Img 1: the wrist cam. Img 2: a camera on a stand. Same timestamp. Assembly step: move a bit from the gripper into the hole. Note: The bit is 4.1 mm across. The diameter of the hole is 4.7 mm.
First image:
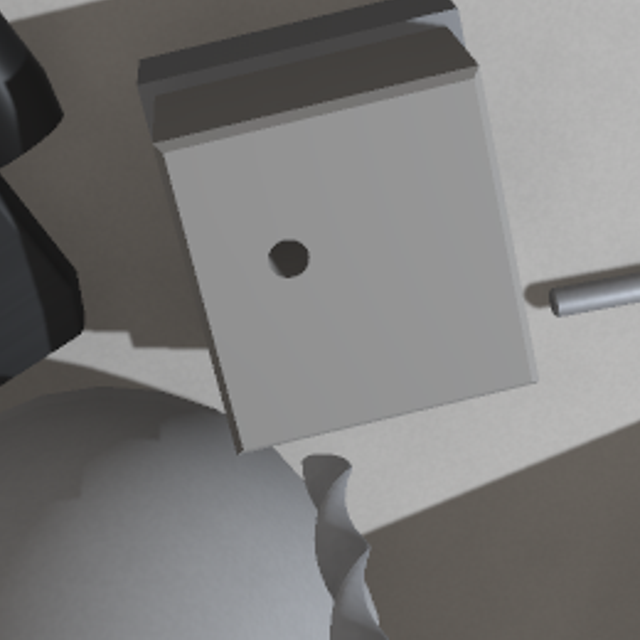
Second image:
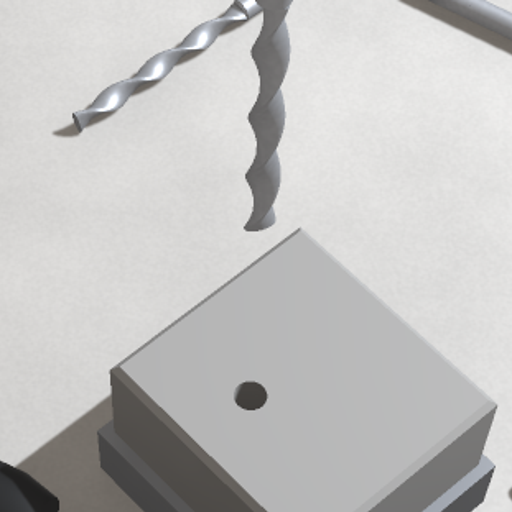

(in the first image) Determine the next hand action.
It's lined up and straight, so slide it straight in.
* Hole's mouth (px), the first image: (288, 258)
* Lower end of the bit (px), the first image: (326, 463)
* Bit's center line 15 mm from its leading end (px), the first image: (349, 585)
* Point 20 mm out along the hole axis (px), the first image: (306, 345)
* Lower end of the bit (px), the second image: (259, 224)
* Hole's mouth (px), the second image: (250, 395)
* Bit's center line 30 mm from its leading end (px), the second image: (270, 47)
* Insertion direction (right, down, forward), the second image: [0.00, 0.41, 0.91]
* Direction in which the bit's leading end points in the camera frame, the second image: [0.00, 0.41, 0.91]
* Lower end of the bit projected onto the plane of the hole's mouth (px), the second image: (248, 396)
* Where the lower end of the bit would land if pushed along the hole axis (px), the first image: (286, 258)
